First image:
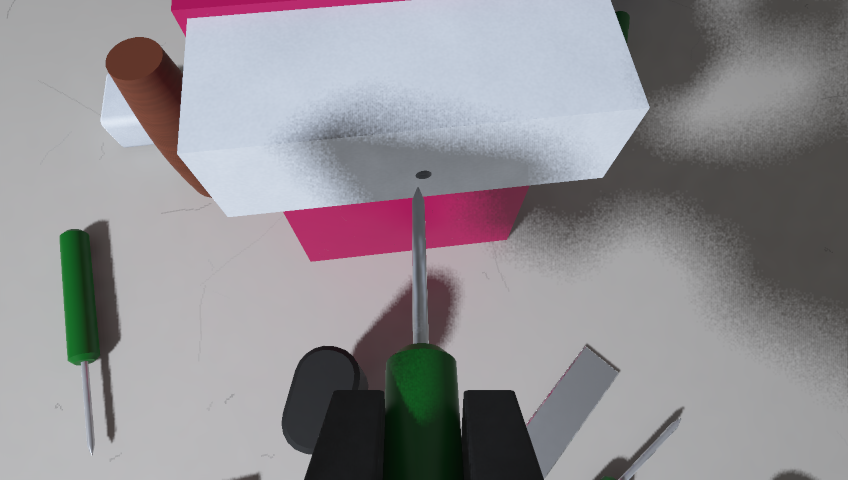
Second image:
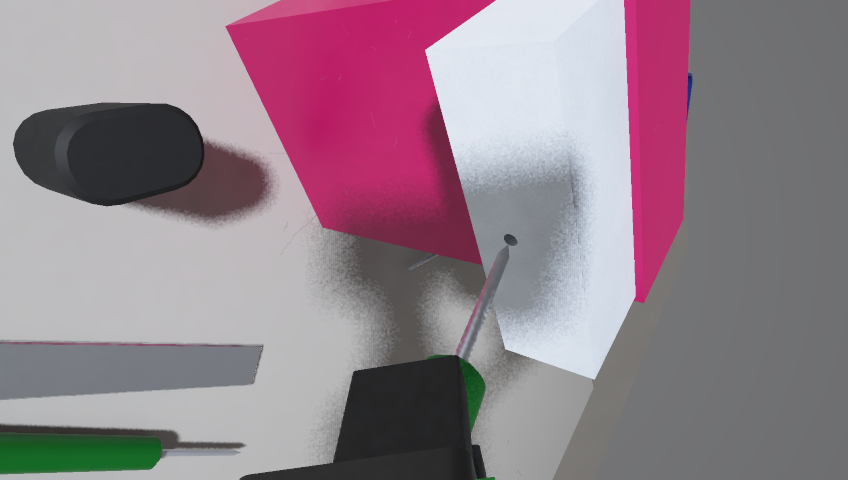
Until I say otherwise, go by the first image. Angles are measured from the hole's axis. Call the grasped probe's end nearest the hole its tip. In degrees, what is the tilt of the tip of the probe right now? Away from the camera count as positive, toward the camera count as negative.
+16.1°
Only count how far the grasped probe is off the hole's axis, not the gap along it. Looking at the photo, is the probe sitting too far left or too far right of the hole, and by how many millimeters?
Too far left, 2 mm
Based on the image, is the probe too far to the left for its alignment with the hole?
Yes
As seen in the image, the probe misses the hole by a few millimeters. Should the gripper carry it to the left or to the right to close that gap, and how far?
To the right, 2 mm
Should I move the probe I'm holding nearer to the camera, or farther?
I should move it farther.
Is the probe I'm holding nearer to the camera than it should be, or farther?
It's nearer than it should be.
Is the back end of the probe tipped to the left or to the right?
left
